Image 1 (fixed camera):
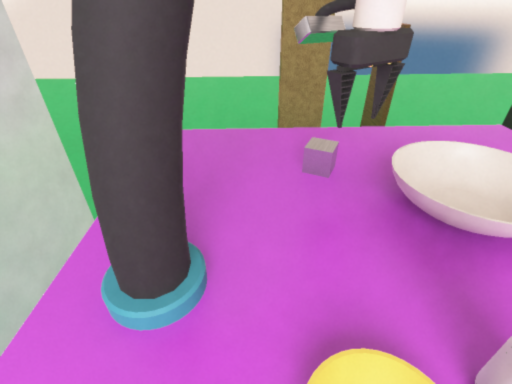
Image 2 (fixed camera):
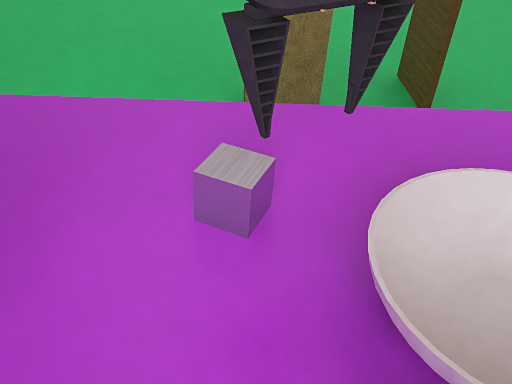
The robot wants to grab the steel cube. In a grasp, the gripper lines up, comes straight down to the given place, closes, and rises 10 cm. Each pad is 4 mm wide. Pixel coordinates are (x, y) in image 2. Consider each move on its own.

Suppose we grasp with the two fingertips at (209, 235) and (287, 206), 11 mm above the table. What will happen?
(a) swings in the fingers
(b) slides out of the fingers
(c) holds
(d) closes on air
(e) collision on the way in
b

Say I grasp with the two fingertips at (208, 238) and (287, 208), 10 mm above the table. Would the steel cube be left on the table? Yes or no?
Yes

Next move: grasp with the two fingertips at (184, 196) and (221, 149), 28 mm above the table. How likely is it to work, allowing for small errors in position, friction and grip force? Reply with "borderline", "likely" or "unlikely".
borderline

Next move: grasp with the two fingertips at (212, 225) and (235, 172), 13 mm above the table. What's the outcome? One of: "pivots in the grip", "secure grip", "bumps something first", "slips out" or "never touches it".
secure grip

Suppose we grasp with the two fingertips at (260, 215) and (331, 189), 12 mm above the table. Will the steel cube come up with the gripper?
No.

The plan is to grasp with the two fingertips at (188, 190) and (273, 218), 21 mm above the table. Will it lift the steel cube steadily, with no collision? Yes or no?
Yes

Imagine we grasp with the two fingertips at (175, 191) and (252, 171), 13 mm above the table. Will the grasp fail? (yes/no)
yes

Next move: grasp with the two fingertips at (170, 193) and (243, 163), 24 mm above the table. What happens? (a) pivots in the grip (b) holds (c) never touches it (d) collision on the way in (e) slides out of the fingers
e

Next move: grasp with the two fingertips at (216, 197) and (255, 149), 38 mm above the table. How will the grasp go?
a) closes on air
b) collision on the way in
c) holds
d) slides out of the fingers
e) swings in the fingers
c

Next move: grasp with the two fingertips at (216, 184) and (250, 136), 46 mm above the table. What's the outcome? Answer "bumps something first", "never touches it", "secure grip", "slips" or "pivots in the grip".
never touches it

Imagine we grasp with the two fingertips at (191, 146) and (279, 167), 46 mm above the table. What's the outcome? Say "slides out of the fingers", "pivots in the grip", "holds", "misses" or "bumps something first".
misses
